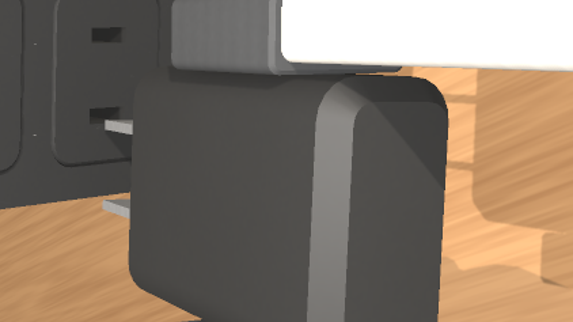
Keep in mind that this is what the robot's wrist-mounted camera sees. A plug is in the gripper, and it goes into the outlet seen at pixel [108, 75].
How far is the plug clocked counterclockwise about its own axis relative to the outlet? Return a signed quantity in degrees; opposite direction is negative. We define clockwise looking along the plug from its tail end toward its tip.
-2
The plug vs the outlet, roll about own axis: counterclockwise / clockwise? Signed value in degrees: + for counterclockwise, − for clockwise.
-2
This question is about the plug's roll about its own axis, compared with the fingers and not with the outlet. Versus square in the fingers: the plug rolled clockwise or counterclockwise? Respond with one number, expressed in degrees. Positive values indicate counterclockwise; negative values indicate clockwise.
-2
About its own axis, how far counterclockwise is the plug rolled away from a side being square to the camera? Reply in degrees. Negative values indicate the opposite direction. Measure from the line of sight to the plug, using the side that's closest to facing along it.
+14
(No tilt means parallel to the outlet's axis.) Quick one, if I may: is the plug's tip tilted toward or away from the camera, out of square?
Away
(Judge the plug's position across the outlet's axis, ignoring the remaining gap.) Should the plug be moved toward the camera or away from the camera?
toward the camera
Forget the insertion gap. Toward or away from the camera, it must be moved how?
Toward the camera
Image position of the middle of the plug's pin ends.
(120, 164)
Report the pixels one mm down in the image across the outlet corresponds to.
6.3
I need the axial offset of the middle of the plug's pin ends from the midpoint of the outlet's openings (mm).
2 mm
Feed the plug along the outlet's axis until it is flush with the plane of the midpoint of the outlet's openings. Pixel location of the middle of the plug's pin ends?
(113, 162)
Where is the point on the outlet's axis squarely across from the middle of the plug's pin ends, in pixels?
(115, 76)
